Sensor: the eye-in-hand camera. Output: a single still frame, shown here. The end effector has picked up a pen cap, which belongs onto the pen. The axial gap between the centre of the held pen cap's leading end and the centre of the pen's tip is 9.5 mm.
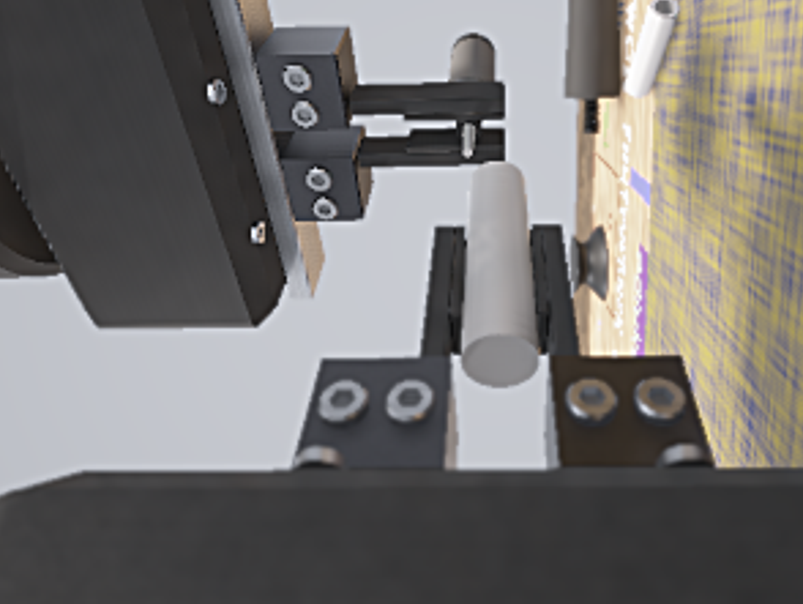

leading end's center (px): (497, 184)
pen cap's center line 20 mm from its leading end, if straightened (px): (498, 244)
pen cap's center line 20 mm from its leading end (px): (498, 244)
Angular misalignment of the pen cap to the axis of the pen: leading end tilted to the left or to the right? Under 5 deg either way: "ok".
ok
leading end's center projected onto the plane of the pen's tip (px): (497, 160)
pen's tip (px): (467, 152)
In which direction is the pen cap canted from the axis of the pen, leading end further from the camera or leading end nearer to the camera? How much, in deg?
0 deg
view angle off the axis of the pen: 30 deg
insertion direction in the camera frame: [0.01, -0.61, 0.79]
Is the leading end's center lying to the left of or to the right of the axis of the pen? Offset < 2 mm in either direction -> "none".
right
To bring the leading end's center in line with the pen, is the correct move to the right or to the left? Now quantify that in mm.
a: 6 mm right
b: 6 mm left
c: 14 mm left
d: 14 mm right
b
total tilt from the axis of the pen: 0 deg
